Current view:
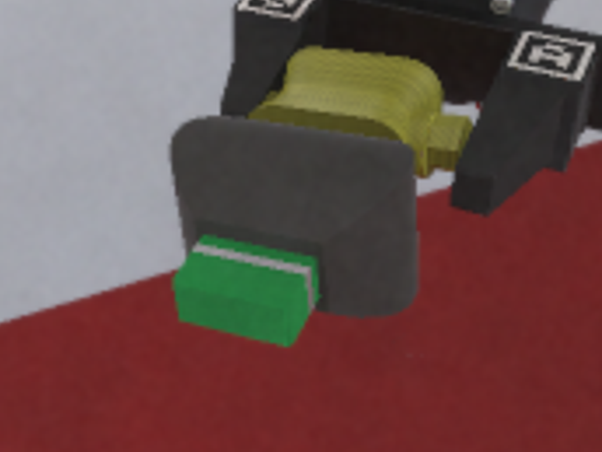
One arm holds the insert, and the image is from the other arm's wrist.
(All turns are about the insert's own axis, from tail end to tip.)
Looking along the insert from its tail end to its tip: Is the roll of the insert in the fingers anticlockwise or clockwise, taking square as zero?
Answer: clockwise

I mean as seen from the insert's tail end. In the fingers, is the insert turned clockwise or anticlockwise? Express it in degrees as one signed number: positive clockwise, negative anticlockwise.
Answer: 7
